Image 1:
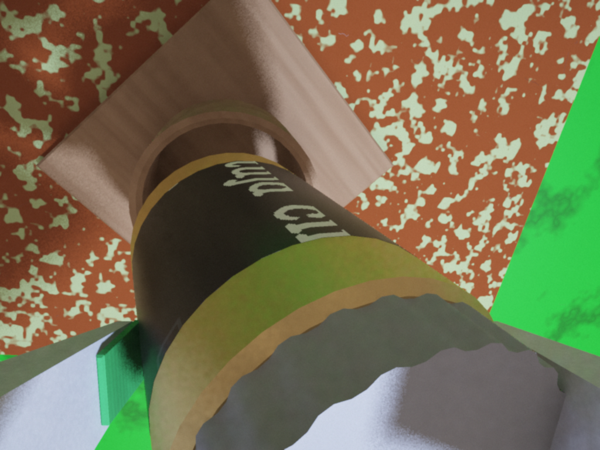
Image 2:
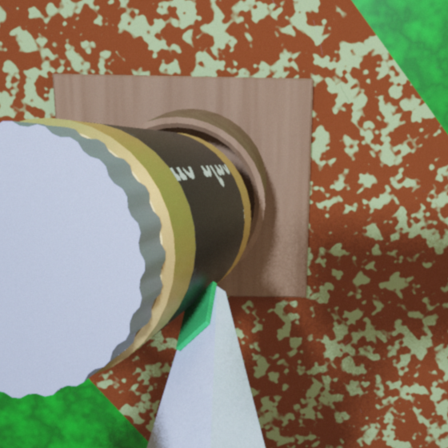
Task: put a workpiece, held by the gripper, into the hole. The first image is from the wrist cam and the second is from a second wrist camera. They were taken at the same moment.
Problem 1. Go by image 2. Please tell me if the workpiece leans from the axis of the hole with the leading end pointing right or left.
right
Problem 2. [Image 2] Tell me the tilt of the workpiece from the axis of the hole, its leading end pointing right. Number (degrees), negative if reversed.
10
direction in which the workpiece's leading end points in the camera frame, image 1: [-0.39, -0.35, 0.85]
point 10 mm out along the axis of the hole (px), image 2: (174, 209)
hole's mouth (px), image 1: (228, 207)
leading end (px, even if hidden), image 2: (171, 214)
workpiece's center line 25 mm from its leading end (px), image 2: (146, 222)
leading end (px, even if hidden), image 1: (230, 243)
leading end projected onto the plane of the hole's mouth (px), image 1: (229, 215)
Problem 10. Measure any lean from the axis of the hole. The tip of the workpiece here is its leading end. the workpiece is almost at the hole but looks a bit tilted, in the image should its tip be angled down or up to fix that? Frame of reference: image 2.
its tip should be angled up.
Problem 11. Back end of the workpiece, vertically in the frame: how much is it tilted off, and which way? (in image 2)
9°, up
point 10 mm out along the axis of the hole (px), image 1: (229, 216)
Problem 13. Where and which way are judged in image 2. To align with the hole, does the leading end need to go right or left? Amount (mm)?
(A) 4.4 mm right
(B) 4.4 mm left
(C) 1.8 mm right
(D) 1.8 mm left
D
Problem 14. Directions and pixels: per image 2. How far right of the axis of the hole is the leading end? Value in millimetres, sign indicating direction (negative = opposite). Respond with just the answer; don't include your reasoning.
1.8
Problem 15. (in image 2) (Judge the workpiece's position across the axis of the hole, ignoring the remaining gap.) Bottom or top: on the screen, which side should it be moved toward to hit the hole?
bottom
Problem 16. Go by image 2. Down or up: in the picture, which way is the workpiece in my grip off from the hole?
up
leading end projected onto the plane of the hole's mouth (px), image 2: (182, 198)
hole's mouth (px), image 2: (178, 203)
